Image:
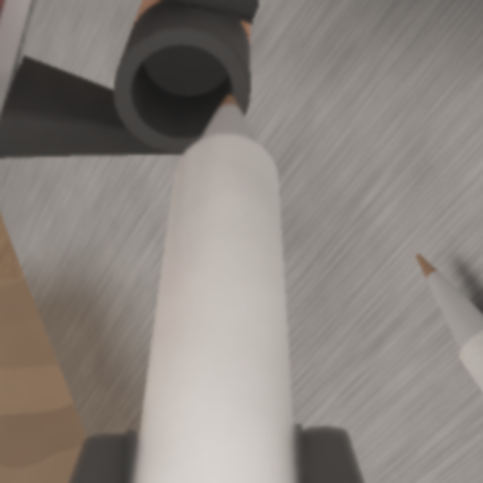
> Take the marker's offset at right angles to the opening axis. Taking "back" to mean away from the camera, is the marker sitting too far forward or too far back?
too far forward
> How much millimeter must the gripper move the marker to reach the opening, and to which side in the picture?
9.2 mm to the left
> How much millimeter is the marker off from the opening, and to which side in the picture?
9.2 mm to the right
